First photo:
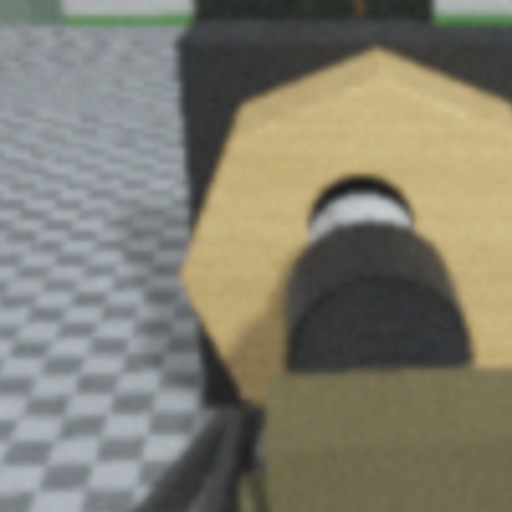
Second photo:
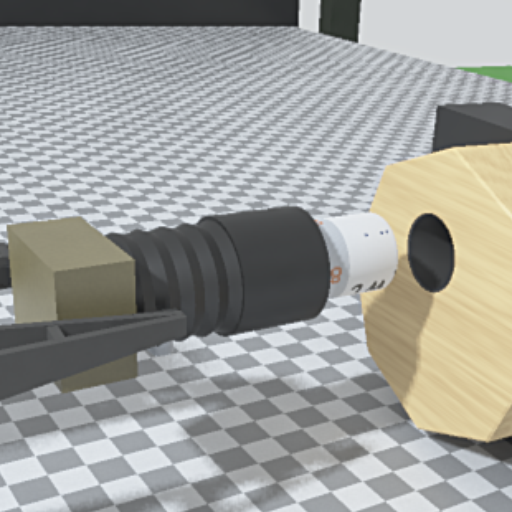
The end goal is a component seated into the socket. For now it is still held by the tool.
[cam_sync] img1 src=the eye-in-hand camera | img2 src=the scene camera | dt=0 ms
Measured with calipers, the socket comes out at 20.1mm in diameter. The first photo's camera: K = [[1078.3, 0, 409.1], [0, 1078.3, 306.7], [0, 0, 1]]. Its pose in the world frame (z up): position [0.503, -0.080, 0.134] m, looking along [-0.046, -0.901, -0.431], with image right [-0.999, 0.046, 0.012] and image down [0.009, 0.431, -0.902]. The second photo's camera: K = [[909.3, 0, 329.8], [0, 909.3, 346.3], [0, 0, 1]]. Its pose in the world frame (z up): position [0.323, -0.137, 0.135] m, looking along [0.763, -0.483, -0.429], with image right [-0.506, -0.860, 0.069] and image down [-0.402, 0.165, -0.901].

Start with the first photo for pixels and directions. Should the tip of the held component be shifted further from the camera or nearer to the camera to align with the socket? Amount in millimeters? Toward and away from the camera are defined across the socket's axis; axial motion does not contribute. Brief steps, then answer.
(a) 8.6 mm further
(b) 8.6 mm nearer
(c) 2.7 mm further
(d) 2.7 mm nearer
The first photo: tip at (361, 245), socket at (361, 224)
The second photo: tip at (375, 250), socket at (430, 253)
Let g be the gap along the axis, d the offset away from the first photo's camera, and s the offset to the right in the first photo
s ≈ 0.0 mm
In the first photo it looks 3.8 mm out along the axis: 0.36 g + 0.93 d = 3.8
In the second photo it looks 13.5 mm out along the axis: 0.81 g + 0.23 d - 0.54 s = 13.5
Solving: g = 17.4 mm, d = -2.7 mm
Final answer: c
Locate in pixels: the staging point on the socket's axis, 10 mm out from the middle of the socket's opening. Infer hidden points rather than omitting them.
(361, 243)
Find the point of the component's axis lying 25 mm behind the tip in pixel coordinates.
(371, 304)
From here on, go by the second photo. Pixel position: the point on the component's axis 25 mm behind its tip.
(290, 264)
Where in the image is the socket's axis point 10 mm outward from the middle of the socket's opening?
(398, 257)
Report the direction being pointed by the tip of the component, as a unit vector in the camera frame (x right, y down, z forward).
[0.83, -0.19, 0.52]
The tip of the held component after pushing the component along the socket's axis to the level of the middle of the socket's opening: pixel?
(431, 243)
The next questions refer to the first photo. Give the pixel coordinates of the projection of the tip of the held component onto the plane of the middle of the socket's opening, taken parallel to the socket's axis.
(361, 211)
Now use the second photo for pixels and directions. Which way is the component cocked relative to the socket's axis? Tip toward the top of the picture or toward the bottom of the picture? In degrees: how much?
1° up
